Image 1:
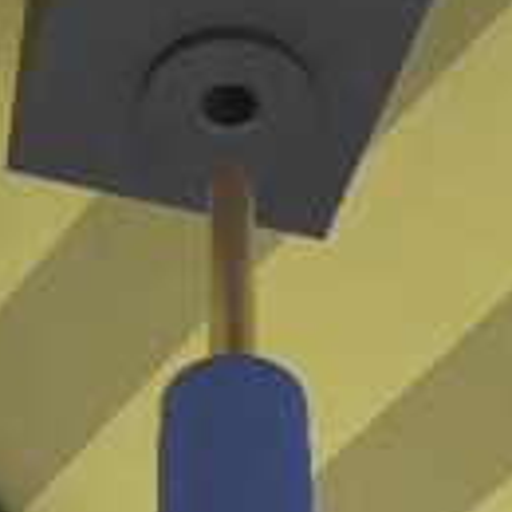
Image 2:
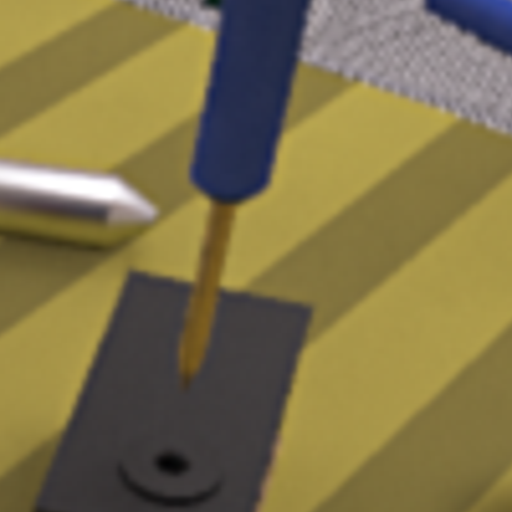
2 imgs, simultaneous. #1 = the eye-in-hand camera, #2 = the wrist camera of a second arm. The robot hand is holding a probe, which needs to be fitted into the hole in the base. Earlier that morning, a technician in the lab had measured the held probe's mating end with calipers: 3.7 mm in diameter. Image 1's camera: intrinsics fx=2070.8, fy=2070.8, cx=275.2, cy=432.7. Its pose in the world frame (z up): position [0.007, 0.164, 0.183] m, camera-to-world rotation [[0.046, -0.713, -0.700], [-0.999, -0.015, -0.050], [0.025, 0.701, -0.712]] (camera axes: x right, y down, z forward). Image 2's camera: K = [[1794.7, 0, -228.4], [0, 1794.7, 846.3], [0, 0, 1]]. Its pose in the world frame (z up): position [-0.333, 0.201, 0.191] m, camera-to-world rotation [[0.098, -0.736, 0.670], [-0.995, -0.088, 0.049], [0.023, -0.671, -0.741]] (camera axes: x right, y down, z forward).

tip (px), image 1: (230, 153)
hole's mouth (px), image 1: (229, 110)
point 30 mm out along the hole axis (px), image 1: (224, 356)
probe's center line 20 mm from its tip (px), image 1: (232, 302)
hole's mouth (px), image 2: (172, 461)
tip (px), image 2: (184, 389)
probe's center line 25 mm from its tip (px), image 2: (218, 230)
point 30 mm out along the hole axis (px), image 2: (209, 292)
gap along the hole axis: 10 mm
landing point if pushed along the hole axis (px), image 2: (172, 444)
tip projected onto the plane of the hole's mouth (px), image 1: (231, 75)
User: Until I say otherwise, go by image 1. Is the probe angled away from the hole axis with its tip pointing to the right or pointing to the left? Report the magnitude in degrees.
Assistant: left, 1 degree
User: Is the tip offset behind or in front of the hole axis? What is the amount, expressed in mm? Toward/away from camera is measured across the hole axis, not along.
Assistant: in front, 4 mm
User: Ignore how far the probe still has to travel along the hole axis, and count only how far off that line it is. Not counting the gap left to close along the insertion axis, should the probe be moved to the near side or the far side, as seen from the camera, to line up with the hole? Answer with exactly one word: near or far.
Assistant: far
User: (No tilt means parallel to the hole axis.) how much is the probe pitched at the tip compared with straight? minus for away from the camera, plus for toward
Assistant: -7°
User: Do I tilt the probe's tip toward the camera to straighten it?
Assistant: Yes.
